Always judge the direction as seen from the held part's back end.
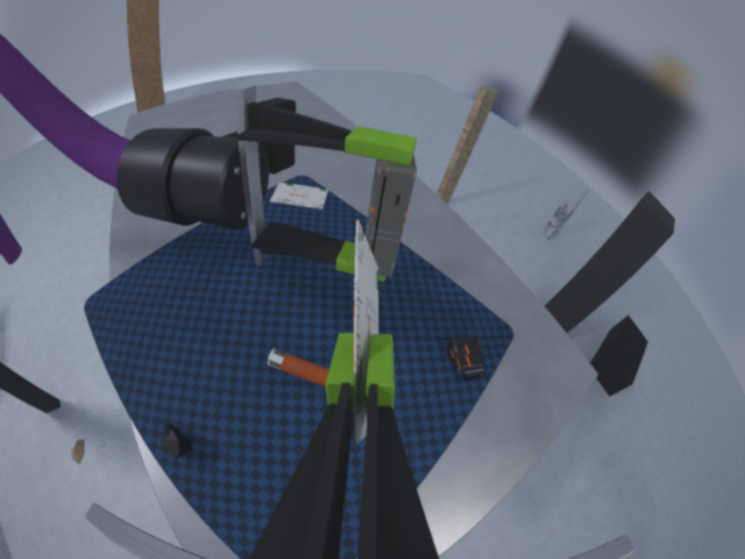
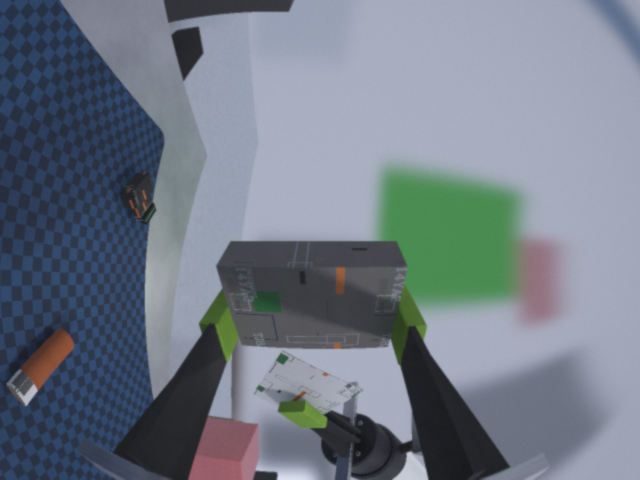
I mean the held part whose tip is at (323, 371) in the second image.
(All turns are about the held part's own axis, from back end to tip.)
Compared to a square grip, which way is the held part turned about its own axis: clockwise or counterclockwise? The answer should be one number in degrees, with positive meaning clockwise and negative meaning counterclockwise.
-8
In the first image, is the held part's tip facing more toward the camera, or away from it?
Away
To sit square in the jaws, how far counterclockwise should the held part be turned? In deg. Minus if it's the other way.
-8
